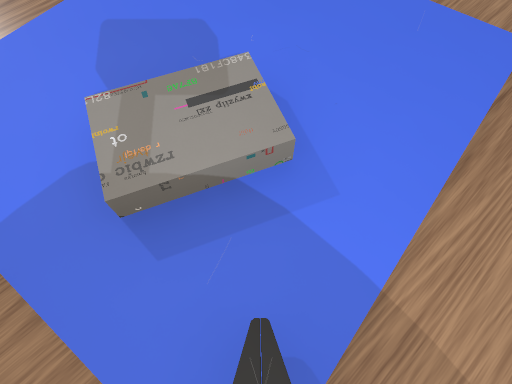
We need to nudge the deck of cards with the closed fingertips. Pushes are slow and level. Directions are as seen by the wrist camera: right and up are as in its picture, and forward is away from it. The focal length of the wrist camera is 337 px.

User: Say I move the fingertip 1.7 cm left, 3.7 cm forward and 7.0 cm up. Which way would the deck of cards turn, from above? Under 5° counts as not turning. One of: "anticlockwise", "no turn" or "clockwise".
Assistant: anticlockwise

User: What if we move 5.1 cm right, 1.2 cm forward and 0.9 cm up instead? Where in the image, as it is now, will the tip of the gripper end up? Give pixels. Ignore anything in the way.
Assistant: (385, 286)

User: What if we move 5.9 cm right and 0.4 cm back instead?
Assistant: (427, 325)
